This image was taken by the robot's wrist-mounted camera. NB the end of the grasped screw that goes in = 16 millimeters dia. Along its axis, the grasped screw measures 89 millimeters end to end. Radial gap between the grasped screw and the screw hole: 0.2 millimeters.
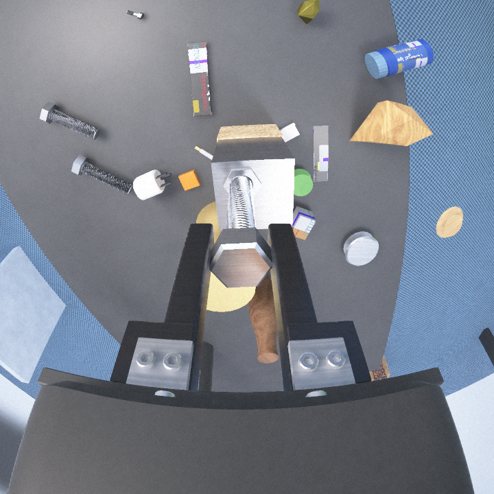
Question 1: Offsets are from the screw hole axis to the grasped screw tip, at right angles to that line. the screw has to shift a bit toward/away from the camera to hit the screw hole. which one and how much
away, 6 mm

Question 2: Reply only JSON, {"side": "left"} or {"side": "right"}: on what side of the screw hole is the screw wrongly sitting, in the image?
{"side": "left"}

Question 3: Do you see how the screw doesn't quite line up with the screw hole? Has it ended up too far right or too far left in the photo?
It's ended up too far left.

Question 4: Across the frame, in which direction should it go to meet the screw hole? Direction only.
right
